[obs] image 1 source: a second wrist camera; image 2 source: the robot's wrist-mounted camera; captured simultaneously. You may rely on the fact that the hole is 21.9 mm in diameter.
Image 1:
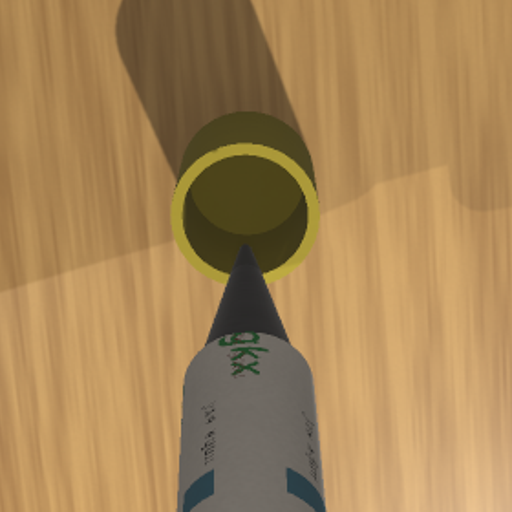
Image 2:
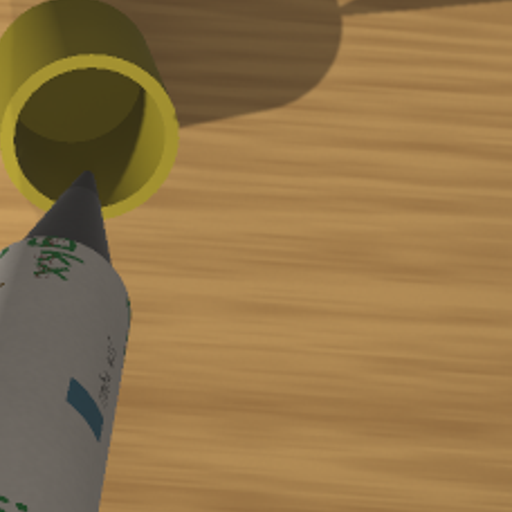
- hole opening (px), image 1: (245, 216)
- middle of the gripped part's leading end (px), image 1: (245, 249)
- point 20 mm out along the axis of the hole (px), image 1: (243, 249)
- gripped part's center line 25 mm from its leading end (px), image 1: (247, 329)
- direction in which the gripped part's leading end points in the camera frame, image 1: [-0.01, -0.45, 0.89]
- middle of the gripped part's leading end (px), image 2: (87, 176)
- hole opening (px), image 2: (89, 139)
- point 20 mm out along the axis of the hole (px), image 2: (104, 194)
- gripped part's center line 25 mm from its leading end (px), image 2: (66, 253)
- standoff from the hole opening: 14 mm
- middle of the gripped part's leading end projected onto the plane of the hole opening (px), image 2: (77, 138)
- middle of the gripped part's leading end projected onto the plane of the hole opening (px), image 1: (246, 225)
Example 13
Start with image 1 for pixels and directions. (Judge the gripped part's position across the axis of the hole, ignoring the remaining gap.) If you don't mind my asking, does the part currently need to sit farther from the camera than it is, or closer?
closer
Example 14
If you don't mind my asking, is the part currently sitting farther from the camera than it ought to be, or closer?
farther
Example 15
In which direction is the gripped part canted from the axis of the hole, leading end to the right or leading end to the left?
left
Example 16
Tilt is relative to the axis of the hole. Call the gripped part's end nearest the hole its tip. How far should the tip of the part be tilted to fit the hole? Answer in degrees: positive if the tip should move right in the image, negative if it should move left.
+2°
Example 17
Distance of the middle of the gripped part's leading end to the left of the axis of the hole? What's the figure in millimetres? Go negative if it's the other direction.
0
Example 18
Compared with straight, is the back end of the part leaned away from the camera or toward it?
Away from the camera
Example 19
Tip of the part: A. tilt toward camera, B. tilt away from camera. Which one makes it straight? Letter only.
B
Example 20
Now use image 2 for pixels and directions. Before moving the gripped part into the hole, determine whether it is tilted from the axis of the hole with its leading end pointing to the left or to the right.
right
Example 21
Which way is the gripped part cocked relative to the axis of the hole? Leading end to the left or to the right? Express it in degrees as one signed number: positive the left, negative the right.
-11
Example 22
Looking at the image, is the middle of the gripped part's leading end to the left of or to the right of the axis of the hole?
left
